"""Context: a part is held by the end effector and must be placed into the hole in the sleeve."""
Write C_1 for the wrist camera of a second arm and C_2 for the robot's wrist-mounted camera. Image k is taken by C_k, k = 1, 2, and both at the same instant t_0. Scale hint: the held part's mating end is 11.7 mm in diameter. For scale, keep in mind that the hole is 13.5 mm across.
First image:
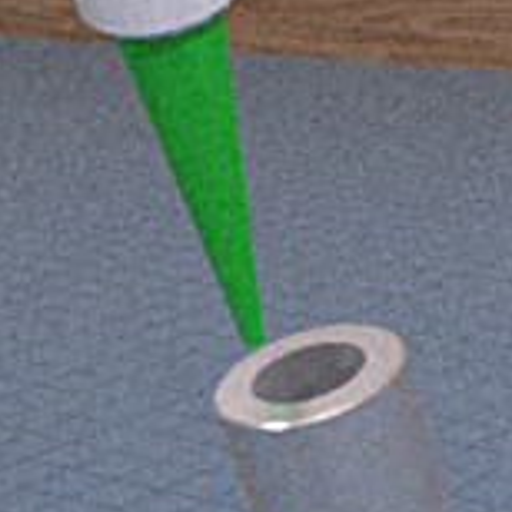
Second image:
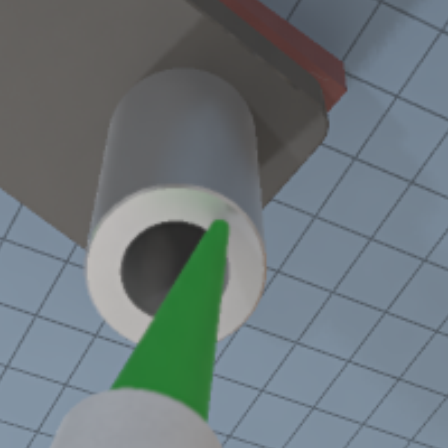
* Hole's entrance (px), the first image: [308, 372]
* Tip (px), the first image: [253, 341]
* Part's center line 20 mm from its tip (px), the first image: [214, 195]
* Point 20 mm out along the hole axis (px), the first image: [254, 212]
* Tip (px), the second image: [220, 227]
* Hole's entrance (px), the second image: [174, 272]
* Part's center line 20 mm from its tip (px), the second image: [188, 319]
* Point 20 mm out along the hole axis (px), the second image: [171, 346]
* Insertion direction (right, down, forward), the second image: [0.10, -0.54, 0.84]
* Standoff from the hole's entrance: 0.0024 m
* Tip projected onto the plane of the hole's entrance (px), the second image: [219, 220]
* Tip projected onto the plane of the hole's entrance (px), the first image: [260, 359]
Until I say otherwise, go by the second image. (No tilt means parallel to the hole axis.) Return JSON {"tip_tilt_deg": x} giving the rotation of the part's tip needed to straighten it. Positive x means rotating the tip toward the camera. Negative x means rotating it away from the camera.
{"tip_tilt_deg": -7}
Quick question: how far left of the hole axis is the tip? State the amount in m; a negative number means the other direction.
-0.0053
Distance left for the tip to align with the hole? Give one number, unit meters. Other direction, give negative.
0.0053
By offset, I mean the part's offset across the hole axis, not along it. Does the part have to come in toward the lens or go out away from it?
out
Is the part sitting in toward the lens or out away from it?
in
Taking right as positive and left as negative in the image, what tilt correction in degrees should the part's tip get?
-10°
